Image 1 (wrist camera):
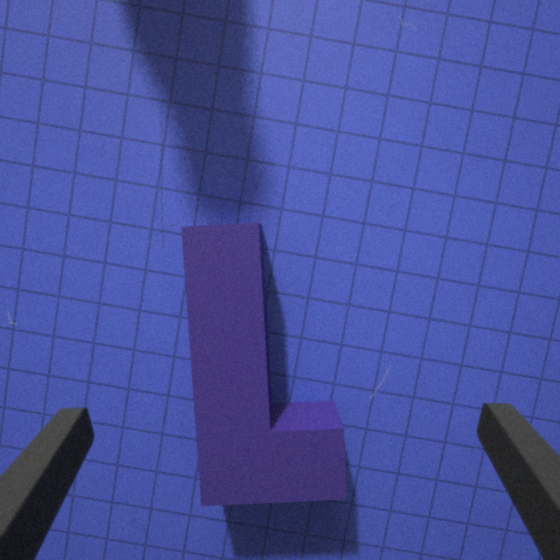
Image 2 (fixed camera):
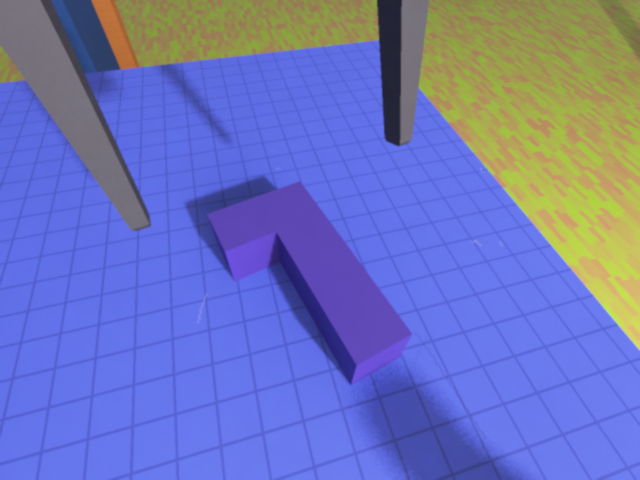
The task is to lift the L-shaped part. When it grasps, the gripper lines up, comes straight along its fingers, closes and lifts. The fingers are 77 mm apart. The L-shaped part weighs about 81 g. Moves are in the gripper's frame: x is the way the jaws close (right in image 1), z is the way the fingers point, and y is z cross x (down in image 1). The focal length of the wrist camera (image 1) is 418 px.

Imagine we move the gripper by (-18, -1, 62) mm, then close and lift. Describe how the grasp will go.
The fingers miss it, and close on air.

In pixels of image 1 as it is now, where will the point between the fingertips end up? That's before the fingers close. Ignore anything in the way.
(230, 282)

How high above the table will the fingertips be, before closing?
32 mm
